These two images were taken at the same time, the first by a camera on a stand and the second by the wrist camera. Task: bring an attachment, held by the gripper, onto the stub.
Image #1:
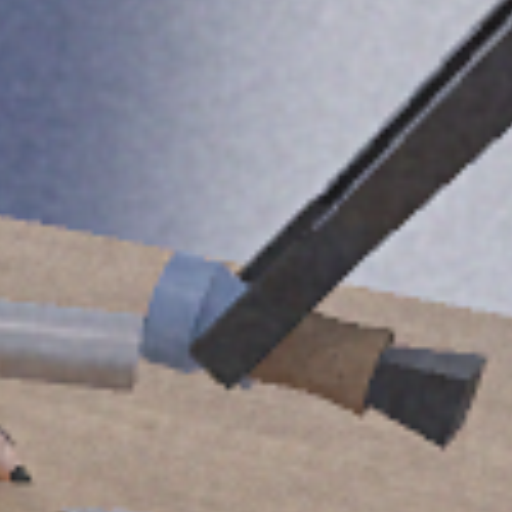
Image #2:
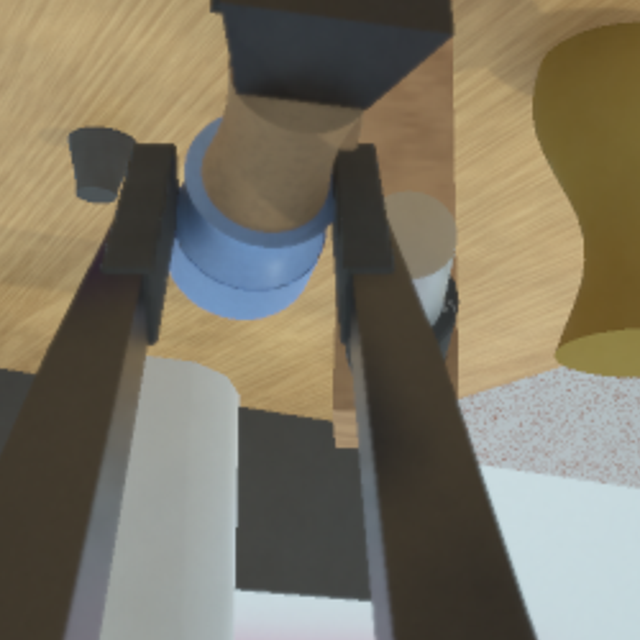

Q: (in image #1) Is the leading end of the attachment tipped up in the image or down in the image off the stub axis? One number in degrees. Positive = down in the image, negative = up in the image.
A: -11

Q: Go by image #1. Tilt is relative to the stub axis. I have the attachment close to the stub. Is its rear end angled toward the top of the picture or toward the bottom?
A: Bottom

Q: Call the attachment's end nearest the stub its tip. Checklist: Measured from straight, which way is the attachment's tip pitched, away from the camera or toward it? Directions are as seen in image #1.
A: The tip is pitched 13° away from the camera.

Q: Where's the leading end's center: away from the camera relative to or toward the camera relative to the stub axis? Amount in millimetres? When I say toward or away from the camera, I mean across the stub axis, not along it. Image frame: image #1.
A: Away, 23.6 mm

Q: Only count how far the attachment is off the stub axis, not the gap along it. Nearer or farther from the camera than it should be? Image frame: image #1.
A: farther

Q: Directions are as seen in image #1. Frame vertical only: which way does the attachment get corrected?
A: Toward the bottom

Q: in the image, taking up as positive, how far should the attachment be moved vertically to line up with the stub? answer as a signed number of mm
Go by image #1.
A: -9.4 mm
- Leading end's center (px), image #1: (160, 304)
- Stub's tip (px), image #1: (138, 353)
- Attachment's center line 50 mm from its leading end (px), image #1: (414, 385)
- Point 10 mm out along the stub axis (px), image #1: (193, 359)
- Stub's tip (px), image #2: (409, 234)
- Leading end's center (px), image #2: (239, 252)
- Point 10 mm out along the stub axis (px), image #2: (412, 208)
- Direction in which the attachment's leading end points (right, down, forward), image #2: [-0.20, 0.53, 0.82]
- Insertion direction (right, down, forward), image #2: [0.06, 0.42, 0.91]
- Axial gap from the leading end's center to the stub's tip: 3.2 mm
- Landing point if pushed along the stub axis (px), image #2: (241, 260)
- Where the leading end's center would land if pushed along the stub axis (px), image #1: (143, 303)

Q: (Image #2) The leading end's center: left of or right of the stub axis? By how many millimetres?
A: Left, 25.3 mm
